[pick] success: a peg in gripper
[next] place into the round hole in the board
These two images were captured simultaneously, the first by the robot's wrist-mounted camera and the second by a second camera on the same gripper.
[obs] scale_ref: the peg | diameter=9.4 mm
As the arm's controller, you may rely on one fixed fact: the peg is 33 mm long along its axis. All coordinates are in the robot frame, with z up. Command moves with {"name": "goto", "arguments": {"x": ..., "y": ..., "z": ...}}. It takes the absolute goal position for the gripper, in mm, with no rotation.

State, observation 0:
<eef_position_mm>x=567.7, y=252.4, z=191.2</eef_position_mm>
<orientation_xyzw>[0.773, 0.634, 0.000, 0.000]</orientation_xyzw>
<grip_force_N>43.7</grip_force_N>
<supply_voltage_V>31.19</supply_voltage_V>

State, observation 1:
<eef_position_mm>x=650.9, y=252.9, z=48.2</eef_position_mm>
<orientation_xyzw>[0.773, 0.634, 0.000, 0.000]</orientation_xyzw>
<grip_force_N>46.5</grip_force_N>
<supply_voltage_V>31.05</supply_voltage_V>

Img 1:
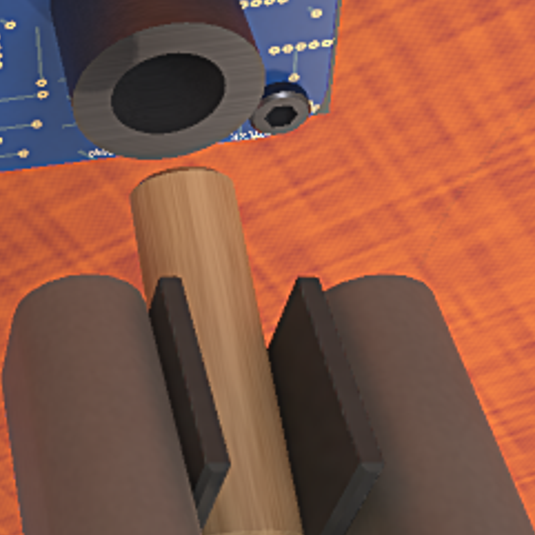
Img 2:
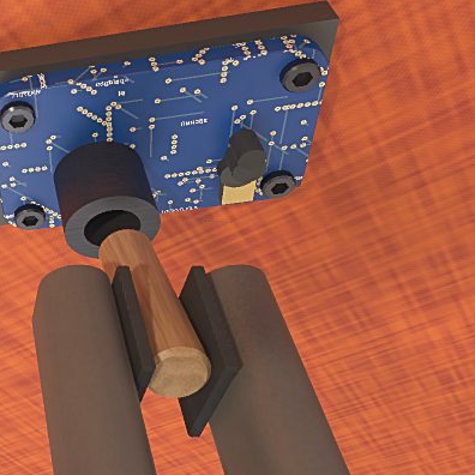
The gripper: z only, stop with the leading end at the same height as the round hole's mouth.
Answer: {"name": "goto", "arguments": {"x": 650.9, "y": 252.9, "z": 40.0}}
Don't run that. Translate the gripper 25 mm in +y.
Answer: {"name": "goto", "arguments": {"x": 650.9, "y": 277.9, "z": 48.2}}
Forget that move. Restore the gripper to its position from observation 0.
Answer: {"name": "goto", "arguments": {"x": 567.7, "y": 252.4, "z": 191.2}}
